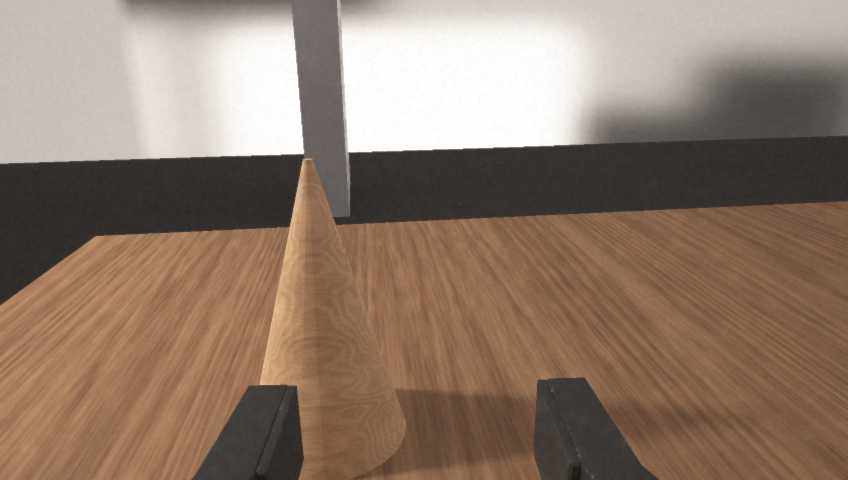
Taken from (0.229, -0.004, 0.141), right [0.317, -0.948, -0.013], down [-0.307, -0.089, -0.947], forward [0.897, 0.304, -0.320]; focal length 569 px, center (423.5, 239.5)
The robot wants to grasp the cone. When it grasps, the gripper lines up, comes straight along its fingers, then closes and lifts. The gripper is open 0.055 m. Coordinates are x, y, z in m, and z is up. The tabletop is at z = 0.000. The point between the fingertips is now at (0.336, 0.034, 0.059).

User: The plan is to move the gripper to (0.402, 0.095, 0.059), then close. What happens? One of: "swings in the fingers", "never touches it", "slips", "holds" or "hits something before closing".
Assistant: holds
